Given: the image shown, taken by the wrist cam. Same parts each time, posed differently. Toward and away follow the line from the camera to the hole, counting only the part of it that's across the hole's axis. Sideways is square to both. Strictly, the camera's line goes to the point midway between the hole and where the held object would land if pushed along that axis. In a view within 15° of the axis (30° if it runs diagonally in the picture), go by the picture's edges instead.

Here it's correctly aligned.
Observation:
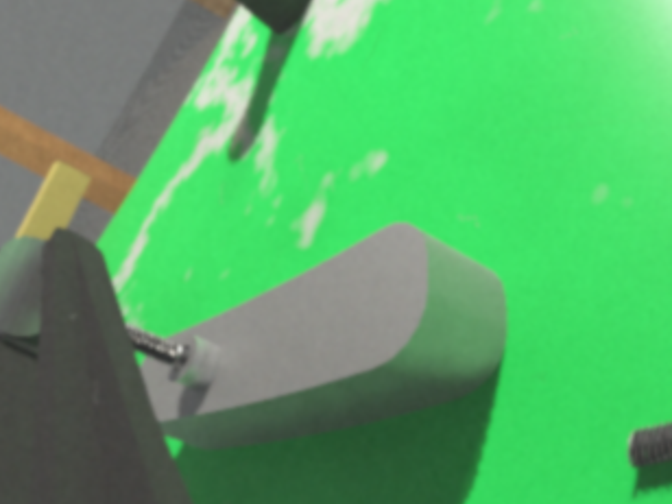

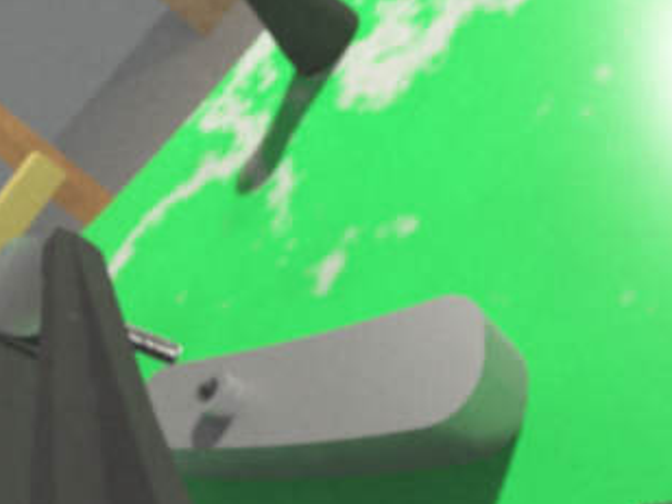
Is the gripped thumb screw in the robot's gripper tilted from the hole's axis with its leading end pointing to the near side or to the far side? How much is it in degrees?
6° to the near side
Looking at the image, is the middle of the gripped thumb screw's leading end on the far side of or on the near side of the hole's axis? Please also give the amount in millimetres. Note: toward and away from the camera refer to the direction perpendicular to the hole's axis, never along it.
2.6 mm to the far side
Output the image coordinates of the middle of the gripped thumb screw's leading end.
(174, 355)

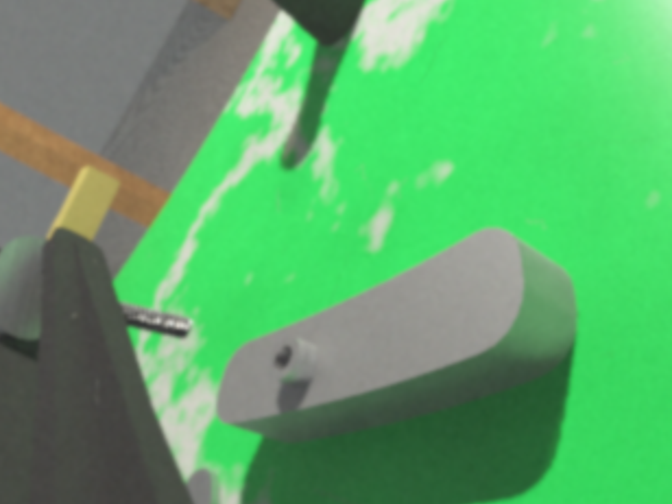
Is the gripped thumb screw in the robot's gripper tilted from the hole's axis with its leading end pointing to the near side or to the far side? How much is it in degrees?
4° to the far side
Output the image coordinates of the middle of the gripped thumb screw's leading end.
(186, 328)

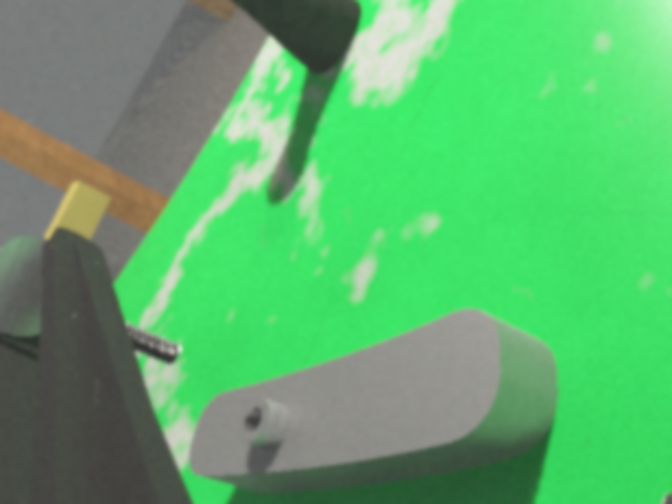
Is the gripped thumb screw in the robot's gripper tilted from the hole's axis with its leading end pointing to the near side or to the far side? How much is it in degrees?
1° to the far side
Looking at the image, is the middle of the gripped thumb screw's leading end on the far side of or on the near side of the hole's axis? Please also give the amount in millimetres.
0.4 mm to the far side
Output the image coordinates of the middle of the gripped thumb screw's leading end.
(174, 354)

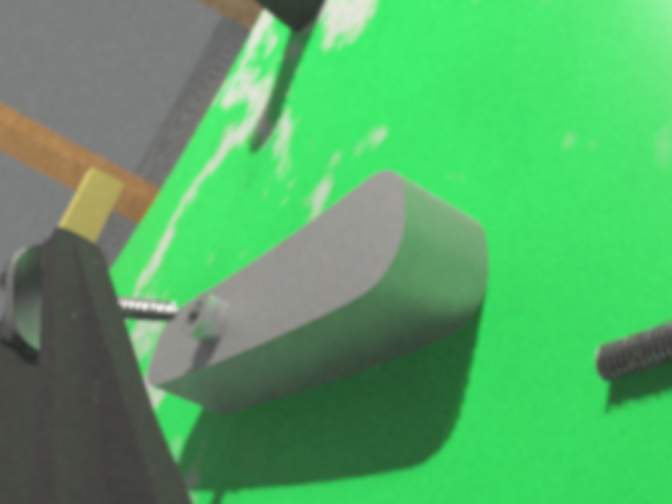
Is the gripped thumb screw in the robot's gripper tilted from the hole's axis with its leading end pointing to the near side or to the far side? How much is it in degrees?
29° to the far side
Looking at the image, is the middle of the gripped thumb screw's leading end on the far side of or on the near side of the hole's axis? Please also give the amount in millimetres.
3.5 mm to the far side
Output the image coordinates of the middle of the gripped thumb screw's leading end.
(170, 311)

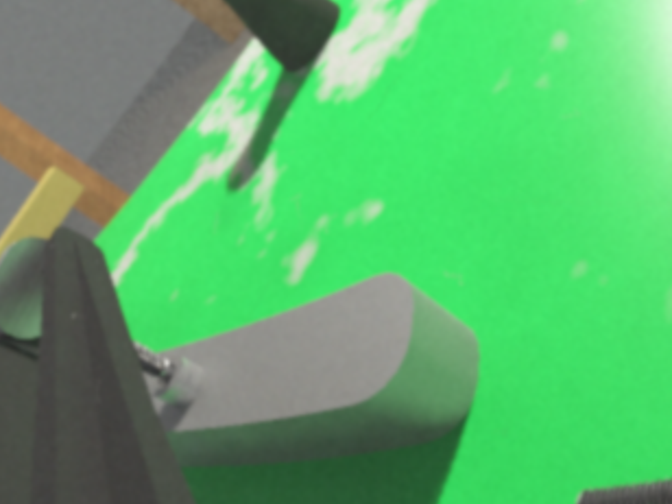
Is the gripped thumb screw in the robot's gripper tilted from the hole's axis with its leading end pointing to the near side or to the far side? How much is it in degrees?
6° to the far side
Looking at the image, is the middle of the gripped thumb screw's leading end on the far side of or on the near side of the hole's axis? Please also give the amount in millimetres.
1.5 mm to the near side
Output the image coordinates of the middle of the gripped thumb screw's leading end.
(159, 368)

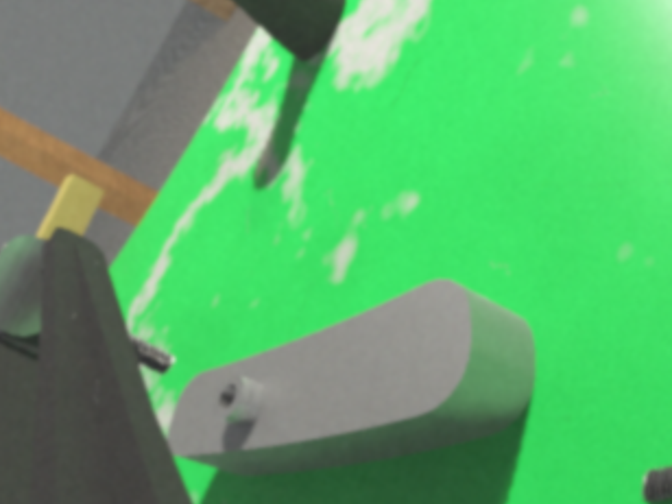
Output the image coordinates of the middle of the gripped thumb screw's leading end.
(167, 365)

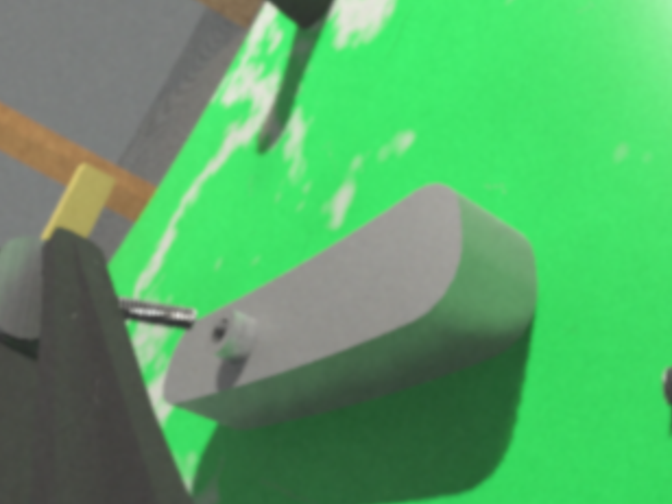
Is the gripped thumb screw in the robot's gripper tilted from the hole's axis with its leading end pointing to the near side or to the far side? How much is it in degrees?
3° to the far side
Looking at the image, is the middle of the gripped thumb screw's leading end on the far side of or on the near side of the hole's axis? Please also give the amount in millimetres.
0.1 mm to the far side
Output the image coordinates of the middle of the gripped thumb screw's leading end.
(191, 319)
